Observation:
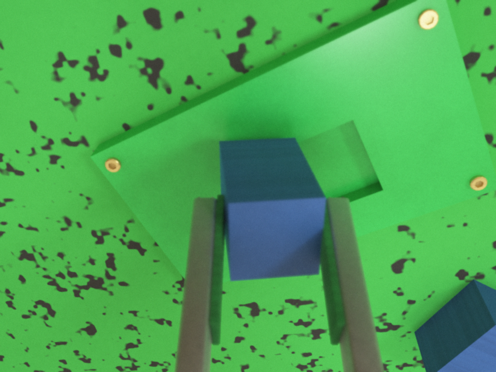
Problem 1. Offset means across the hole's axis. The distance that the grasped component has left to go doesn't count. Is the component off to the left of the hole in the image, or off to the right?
It's off to the left.
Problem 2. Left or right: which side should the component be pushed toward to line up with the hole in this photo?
right
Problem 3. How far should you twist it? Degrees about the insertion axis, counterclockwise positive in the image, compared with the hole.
+27
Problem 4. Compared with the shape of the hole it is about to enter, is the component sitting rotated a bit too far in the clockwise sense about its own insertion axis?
Yes
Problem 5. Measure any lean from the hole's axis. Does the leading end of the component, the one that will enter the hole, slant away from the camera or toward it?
away
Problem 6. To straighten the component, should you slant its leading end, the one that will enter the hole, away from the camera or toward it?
toward
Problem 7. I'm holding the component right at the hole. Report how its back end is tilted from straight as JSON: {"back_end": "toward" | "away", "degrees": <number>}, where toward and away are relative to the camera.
{"back_end": "toward", "degrees": 3}
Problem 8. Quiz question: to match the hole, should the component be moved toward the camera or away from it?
Away from it
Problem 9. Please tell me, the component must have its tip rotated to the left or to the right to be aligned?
To the right.
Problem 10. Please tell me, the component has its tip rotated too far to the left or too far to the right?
Too far to the left.
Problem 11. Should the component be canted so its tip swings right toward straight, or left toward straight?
Right
